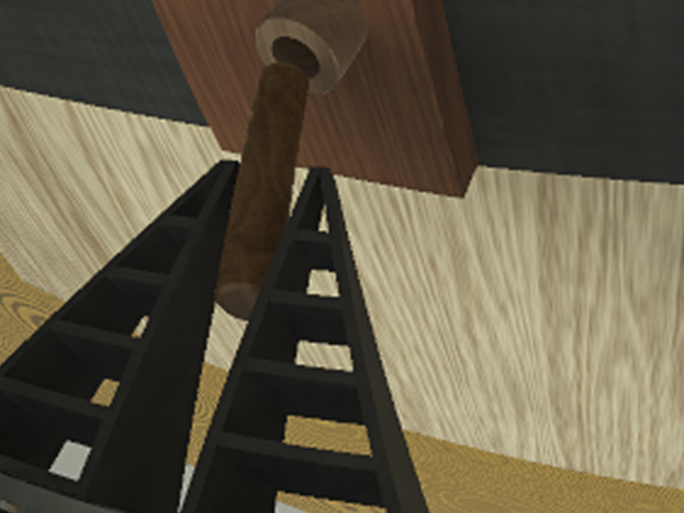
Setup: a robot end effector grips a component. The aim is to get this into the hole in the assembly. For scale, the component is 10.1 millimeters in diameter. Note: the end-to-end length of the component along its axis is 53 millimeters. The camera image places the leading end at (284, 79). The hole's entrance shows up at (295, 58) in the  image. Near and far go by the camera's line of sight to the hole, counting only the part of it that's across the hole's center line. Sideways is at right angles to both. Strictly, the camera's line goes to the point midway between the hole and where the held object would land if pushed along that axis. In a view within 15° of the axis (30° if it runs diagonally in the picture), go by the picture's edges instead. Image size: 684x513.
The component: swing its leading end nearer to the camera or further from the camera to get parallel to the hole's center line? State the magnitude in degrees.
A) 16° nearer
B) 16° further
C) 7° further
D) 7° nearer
A

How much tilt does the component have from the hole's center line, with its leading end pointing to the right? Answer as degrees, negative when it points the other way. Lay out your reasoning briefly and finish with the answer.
Leading end at (284, 79)
50 mm back along its center line: (248, 287)
If it were straight, that would be at (153, 281)
The difference has a component of 81.7 px to the right
At about 6.34 px/mm, that's 81.7 / 6.34 = 12.9 mm
Its rear end leans asin(12.9 / 50) = 15° that way, so its leading end points to the left
=> -15

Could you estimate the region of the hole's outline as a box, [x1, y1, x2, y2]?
[271, 36, 319, 79]

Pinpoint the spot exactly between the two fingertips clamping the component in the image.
(277, 171)

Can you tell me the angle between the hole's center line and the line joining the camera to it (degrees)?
53°

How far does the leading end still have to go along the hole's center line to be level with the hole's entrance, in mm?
5.7 mm

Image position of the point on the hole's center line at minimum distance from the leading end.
(282, 77)

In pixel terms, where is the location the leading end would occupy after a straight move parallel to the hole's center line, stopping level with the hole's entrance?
(297, 61)
